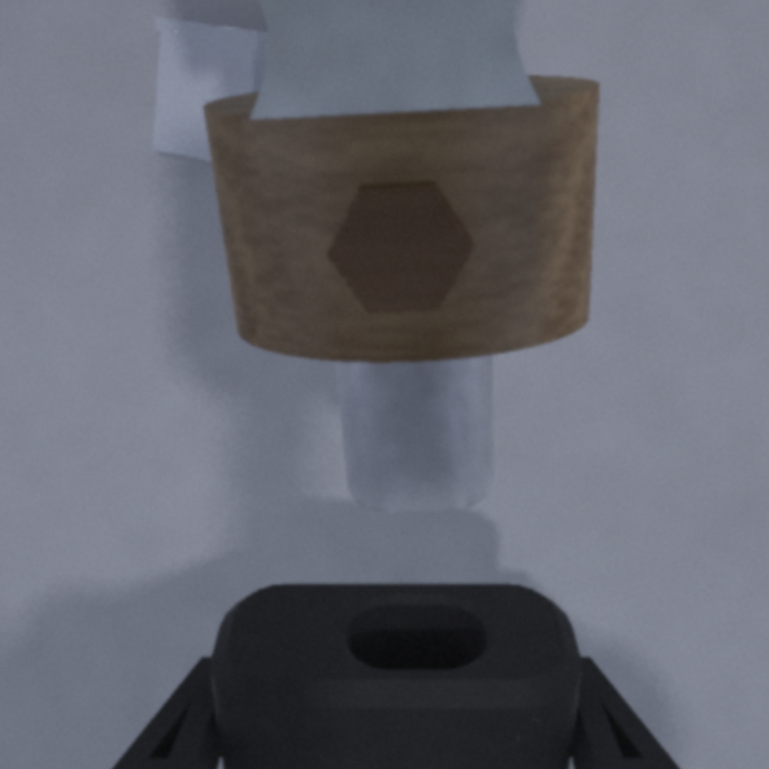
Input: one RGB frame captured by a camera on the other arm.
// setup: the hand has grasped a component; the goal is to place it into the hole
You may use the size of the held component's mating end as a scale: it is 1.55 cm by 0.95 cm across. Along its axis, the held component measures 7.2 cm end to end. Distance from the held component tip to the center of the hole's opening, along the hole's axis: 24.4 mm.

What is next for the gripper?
Tilt the component's tail end 3° right, pivoting on its tip. Roll it 3° counterclockwise, as seen from its tail end. Shift the component 5 mm farther from the camera. Then push it straight in.
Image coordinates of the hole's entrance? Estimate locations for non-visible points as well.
(416, 630)
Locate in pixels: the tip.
(420, 486)
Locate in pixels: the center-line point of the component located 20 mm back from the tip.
(410, 310)
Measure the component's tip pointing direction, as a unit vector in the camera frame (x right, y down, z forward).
[0.06, 0.89, 0.45]
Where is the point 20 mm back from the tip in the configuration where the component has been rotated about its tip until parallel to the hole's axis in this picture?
(422, 309)
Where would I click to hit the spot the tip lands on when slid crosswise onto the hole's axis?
(418, 460)
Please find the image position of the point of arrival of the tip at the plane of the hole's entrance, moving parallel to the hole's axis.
(417, 661)
